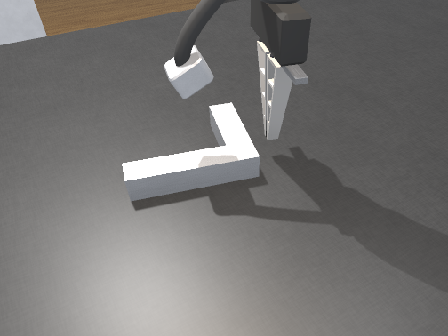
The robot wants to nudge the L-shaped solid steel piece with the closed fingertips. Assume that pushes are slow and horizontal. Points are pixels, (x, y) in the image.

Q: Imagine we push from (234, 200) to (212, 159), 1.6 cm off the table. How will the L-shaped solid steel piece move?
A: It slides along with almost no turn.
